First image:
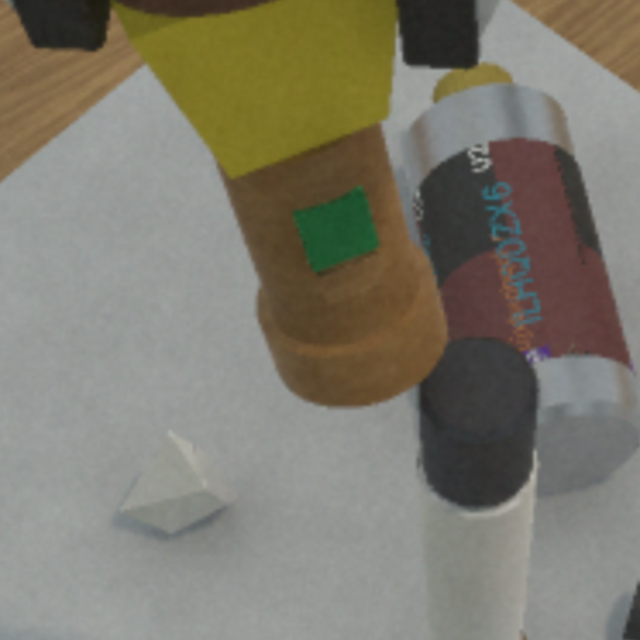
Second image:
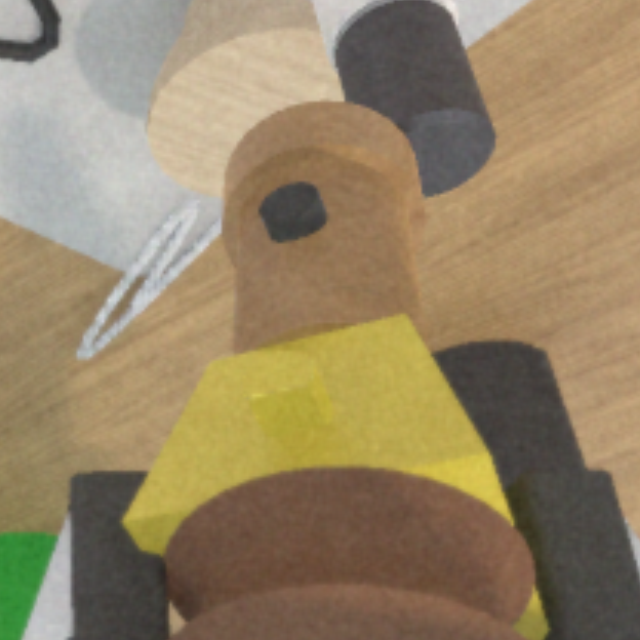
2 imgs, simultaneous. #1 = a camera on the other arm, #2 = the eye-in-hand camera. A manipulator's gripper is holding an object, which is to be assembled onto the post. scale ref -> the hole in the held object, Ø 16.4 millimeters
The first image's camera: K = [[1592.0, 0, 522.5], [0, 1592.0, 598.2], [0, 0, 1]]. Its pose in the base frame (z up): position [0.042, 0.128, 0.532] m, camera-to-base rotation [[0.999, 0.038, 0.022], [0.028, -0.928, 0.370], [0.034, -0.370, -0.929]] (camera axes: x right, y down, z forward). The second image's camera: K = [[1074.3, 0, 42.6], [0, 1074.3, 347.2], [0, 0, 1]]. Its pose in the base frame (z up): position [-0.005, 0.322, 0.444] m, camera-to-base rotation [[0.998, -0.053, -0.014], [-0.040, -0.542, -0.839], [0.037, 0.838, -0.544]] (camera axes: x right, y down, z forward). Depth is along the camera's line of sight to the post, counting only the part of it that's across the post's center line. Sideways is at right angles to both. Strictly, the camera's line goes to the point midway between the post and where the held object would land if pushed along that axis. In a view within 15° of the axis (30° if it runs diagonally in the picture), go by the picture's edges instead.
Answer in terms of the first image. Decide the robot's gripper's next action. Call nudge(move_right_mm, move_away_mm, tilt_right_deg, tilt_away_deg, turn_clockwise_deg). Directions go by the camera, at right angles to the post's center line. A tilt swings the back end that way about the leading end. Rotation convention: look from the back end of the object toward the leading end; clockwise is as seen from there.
nudge(14.2, -3.8, 9, -15, 0)
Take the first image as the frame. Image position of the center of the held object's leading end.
(361, 344)
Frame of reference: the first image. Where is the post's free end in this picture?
(478, 384)
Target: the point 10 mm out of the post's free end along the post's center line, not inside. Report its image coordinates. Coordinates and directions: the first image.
(479, 343)
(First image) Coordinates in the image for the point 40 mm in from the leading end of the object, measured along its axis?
(274, 65)
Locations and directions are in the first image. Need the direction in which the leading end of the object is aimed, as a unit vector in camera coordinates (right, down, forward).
[0.14, 0.59, 0.80]
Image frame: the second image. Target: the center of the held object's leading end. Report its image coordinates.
(318, 182)
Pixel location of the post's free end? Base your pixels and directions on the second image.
(431, 162)
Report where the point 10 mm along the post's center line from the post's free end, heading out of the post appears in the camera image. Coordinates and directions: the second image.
(451, 228)
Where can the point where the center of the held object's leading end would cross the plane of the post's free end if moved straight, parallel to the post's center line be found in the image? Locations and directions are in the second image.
(312, 154)
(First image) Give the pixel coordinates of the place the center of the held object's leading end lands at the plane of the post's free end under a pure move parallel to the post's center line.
(363, 362)
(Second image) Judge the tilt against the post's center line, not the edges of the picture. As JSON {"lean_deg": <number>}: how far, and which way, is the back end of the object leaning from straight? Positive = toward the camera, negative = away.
{"lean_deg": 17}
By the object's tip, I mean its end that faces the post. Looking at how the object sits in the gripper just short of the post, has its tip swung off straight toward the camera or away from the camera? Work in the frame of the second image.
Its tip has swung 17° away from the camera.
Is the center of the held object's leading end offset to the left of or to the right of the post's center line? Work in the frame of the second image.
Left
